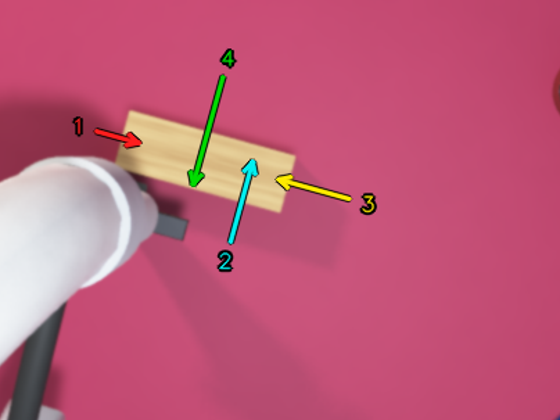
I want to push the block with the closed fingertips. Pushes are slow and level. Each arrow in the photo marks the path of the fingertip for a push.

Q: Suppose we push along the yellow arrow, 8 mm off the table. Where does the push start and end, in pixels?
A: From [349, 198] to [278, 179]

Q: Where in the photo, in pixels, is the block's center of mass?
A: [206, 161]

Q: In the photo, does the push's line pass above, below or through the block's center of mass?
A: Through it

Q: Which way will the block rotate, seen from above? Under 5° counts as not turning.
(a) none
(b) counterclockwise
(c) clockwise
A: a
